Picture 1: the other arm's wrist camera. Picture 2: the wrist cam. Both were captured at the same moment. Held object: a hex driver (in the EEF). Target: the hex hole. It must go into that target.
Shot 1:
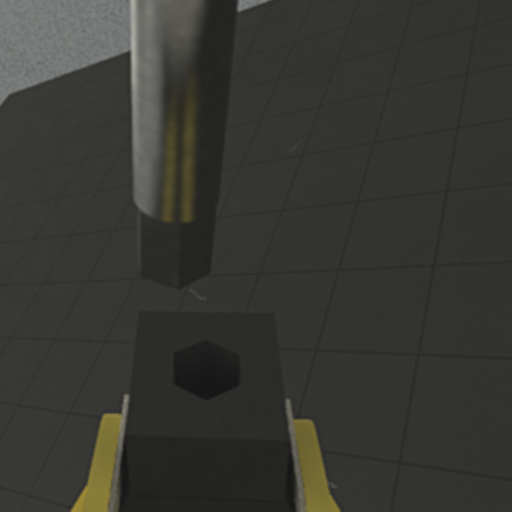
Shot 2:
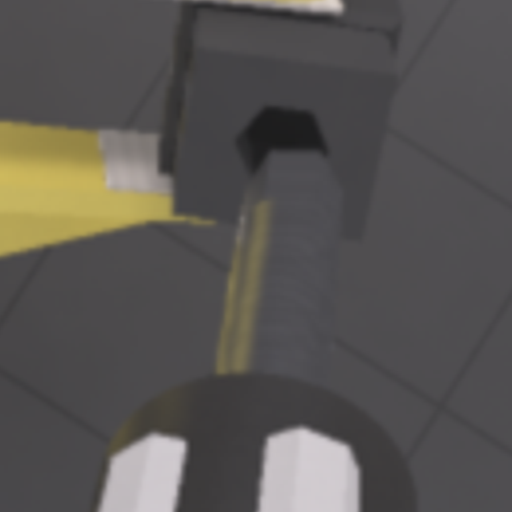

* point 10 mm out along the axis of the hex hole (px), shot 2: [286, 190]

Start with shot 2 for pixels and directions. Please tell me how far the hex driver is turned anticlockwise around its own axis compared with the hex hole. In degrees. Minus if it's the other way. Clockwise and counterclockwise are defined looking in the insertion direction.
9

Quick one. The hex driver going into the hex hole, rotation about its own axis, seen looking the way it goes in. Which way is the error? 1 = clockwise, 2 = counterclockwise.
2
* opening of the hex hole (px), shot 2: [281, 146]
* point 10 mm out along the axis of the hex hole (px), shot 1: [206, 308]

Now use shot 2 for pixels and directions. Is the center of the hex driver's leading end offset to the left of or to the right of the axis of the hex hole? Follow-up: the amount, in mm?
right, 0.9 mm
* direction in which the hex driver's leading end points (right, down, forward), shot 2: [0.14, -0.50, 0.86]
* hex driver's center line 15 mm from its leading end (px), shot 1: [177, 152]

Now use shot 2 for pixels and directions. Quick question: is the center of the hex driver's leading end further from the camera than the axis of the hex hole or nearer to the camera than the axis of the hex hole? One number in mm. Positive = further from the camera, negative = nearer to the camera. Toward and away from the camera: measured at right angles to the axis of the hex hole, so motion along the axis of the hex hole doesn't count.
-3.5

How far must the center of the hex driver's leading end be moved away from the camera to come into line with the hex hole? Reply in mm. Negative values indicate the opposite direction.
3.5

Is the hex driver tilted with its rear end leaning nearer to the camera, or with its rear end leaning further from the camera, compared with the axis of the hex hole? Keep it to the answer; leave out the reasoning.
further
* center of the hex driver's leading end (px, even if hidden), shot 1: [173, 263]
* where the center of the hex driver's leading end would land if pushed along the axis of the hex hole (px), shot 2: [287, 113]
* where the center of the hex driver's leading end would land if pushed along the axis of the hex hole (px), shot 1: [177, 368]
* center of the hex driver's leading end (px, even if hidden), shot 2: [295, 186]
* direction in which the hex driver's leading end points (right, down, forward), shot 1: [0.00, 0.78, 0.62]

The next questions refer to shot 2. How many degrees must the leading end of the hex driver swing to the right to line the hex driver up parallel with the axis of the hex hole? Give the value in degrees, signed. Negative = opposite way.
-6

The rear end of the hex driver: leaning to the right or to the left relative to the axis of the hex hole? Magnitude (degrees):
left, 6°
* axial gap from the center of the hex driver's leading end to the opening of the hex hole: 16.7 mm
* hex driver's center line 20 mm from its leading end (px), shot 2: [280, 303]
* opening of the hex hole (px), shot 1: [206, 368]

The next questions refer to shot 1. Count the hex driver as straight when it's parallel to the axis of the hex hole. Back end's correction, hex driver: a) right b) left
b

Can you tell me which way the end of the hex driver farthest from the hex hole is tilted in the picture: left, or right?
Right
